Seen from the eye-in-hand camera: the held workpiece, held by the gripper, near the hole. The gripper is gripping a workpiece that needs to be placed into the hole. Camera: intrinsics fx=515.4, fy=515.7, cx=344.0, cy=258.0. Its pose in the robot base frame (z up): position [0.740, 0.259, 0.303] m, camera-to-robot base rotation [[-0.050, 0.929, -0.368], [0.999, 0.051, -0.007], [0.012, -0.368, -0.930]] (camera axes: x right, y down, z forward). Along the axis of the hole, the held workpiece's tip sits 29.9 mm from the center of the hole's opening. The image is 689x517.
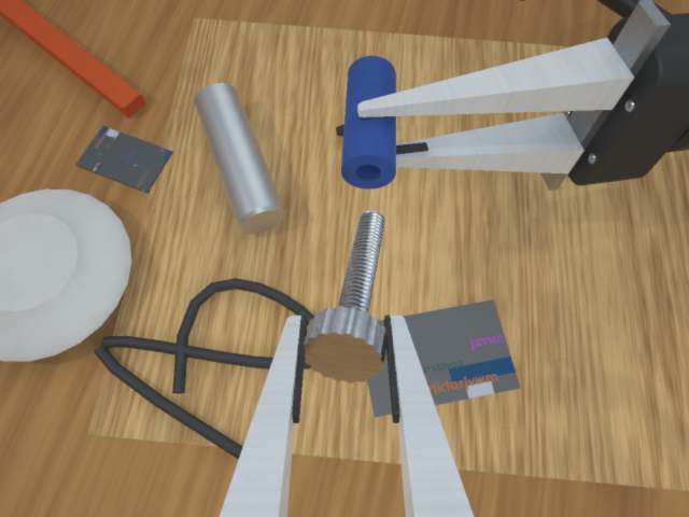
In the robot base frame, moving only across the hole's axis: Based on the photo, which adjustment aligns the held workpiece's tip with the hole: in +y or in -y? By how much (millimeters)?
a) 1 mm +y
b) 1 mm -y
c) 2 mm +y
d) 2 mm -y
d
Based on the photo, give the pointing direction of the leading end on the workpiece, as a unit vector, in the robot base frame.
[-0.90, 0.13, -0.41]
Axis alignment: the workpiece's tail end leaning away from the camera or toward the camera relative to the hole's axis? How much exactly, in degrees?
18° toward
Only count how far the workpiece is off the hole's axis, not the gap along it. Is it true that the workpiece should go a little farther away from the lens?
Yes
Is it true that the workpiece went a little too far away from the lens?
No
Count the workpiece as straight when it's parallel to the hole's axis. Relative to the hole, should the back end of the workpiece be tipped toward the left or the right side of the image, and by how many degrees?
Toward the right side, 7 degrees
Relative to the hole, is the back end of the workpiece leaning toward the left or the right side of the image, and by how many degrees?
Toward the left side, 7 degrees
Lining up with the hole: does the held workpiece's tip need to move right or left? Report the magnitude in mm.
2 mm left
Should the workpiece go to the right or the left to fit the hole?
It should go to the left.
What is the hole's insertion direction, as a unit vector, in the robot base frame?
[-0.99, 0.00, -0.13]
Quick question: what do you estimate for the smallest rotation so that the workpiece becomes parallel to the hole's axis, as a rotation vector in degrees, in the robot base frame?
[-1, 17, 8]
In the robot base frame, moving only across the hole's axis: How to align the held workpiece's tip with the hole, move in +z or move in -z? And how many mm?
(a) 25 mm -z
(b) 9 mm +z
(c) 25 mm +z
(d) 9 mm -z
d
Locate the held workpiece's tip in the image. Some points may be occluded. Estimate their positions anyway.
x=372, y=220
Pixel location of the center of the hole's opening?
x=368, y=172
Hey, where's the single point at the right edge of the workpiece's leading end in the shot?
x=385, y=221
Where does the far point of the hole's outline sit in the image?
x=368, y=180
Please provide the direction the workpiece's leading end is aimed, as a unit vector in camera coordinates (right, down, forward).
[0.17, -0.68, 0.72]
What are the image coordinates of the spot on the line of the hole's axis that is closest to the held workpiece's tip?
x=366, y=233
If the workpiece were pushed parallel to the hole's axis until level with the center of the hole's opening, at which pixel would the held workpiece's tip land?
x=374, y=158
